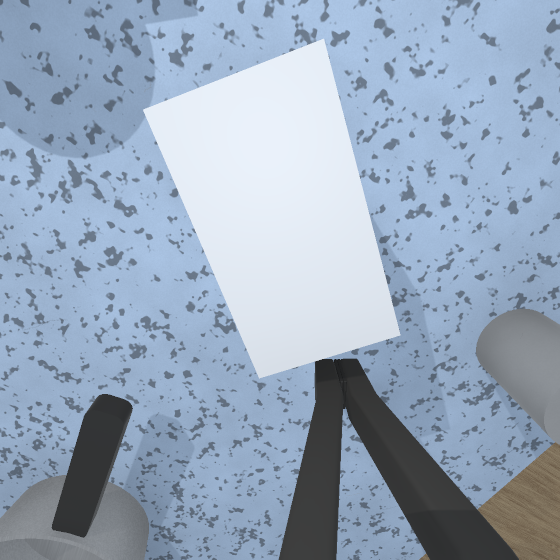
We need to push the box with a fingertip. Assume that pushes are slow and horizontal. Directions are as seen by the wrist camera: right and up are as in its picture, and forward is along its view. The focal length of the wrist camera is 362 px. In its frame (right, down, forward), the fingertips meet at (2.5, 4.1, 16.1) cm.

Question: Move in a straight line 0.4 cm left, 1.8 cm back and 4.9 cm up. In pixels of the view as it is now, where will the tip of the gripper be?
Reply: (332, 260)

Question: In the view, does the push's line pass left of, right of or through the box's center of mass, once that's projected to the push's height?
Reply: Right of it

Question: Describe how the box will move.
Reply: It slides, and turns counterclockwise by about 5° (seen from above).

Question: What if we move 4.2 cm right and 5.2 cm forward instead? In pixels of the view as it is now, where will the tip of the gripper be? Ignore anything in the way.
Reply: (394, 349)

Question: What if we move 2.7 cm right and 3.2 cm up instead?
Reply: (396, 300)

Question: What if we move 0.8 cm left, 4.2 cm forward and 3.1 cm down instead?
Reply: (309, 408)
